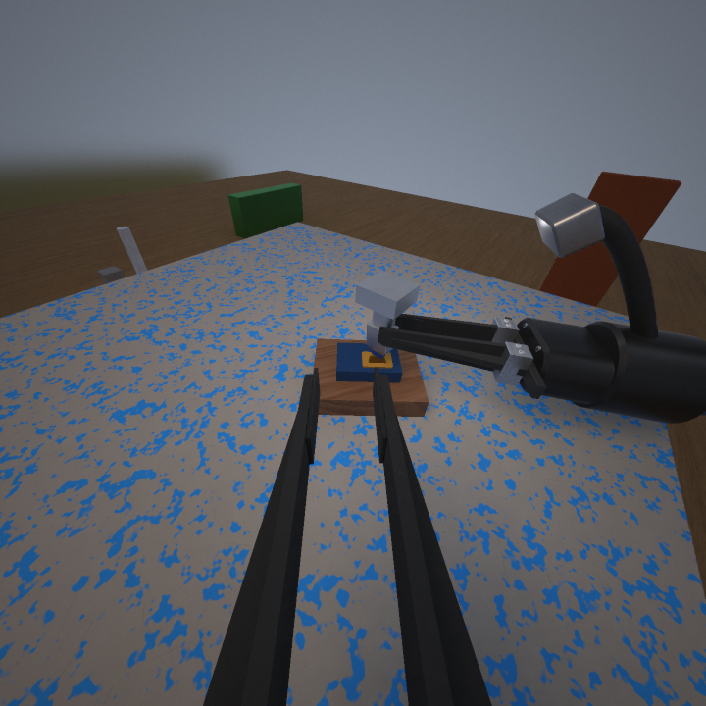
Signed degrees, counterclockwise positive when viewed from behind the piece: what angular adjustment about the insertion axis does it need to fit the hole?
+39
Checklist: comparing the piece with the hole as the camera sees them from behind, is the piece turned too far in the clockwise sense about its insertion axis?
Yes
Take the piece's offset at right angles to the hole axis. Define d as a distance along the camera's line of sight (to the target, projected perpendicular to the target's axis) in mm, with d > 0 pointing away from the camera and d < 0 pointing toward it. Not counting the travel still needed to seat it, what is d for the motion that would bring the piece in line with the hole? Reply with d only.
-3.7
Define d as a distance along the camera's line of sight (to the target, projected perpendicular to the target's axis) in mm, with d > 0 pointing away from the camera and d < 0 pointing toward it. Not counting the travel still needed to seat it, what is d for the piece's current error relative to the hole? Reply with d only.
3.7
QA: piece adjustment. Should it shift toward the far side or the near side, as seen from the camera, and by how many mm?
Near side, 3.7 mm
